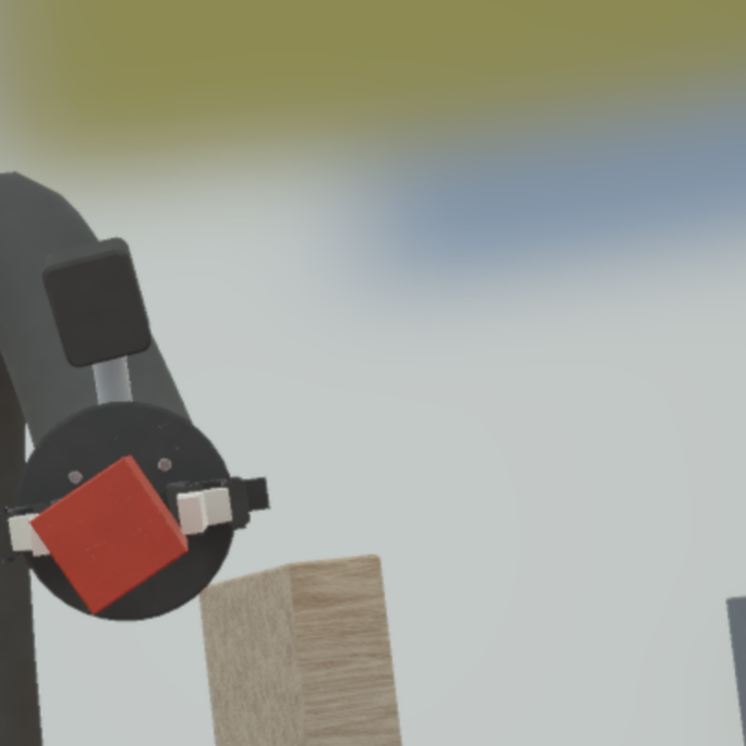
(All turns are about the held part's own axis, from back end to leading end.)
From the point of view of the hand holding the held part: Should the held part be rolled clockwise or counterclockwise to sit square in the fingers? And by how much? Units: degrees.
26° counterclockwise
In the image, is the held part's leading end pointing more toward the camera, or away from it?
toward
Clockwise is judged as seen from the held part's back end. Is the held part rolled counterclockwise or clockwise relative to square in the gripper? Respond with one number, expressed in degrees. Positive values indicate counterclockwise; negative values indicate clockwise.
-26
